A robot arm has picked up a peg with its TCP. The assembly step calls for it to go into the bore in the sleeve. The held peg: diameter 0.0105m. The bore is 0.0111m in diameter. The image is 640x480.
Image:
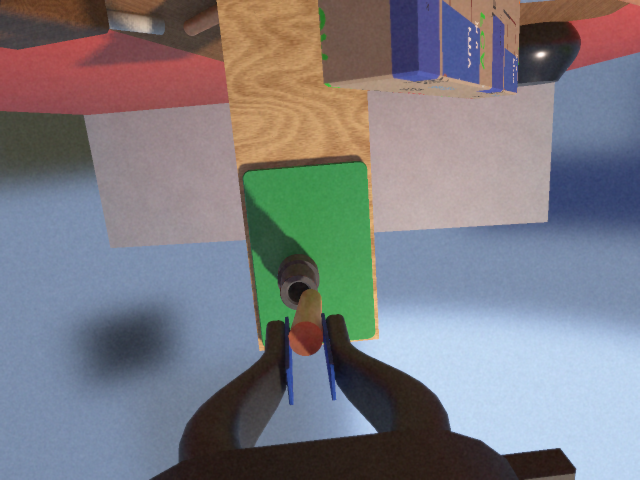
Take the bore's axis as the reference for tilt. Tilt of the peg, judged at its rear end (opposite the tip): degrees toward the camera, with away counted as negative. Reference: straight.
13°
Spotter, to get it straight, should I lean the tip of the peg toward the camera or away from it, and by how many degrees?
Toward the camera, 13°
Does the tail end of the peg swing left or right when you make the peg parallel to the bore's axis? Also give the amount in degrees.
Right, 2°
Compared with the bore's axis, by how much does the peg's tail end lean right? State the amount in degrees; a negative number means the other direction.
-2
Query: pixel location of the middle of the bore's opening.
(299, 292)
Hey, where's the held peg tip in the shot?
(310, 299)
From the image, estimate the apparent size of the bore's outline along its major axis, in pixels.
22 px
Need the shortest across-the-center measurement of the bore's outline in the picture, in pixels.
21 px
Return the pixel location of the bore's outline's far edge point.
(299, 303)
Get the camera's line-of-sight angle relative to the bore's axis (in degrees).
21°
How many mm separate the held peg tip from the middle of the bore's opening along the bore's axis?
10 mm
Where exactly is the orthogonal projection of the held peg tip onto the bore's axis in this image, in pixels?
(299, 300)
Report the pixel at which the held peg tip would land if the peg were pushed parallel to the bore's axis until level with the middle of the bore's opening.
(310, 292)
